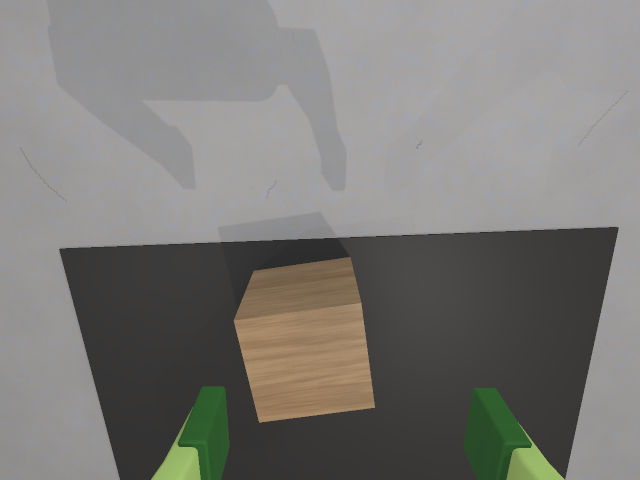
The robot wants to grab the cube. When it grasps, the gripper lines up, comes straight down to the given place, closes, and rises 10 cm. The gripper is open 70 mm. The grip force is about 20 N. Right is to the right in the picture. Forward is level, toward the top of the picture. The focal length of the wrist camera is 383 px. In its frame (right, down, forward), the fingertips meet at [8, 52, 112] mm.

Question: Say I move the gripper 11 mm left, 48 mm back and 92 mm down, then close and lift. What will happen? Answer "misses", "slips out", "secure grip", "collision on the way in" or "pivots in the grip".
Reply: secure grip
